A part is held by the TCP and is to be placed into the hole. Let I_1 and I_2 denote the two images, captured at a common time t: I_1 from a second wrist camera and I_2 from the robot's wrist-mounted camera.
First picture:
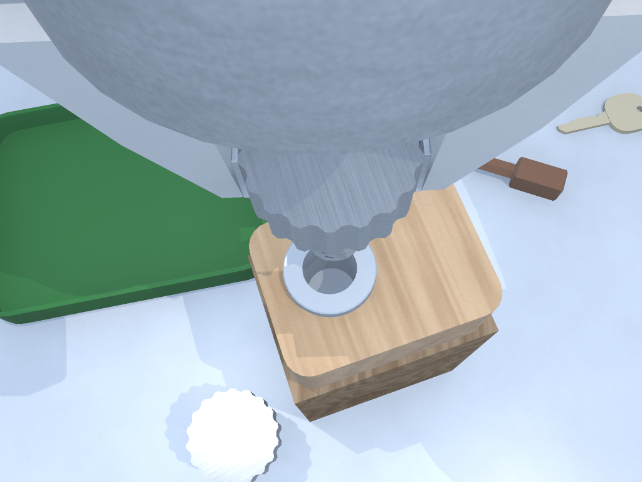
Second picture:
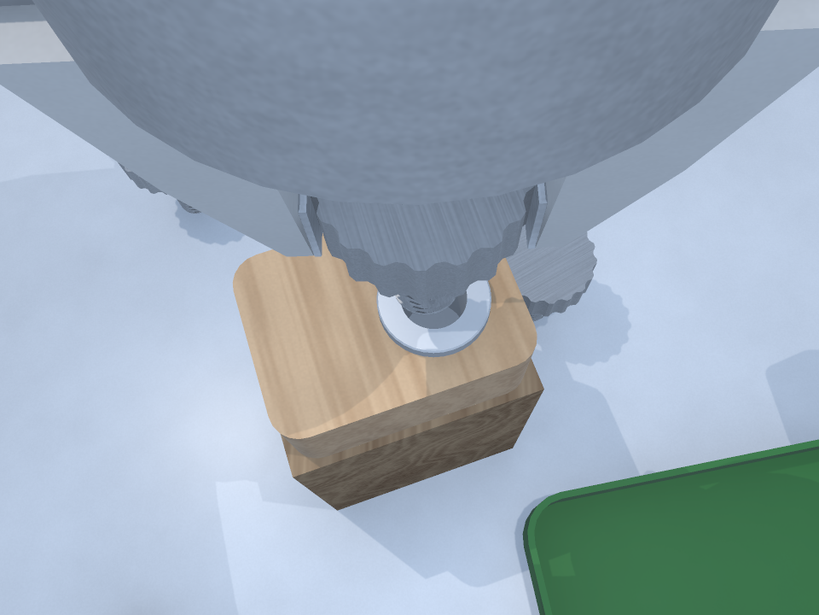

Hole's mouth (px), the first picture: (329, 267)
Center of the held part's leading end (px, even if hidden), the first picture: (334, 236)
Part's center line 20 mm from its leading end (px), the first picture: (333, 208)
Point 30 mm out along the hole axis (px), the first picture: (327, 233)
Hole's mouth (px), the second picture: (433, 297)
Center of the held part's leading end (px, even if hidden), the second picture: (426, 285)
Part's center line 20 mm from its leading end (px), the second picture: (424, 248)
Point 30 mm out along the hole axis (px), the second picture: (432, 247)
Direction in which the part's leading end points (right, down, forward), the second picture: [0.04, 0.35, 0.94]
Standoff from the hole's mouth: 17.6 mm
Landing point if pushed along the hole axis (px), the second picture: (427, 311)
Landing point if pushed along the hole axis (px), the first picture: (335, 256)

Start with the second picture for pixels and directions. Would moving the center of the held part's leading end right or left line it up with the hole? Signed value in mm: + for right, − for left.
+1.8

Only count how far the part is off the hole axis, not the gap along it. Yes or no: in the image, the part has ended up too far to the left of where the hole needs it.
Yes

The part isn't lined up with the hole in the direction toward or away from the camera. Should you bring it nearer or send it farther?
Farther

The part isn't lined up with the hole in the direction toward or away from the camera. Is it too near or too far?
Too near
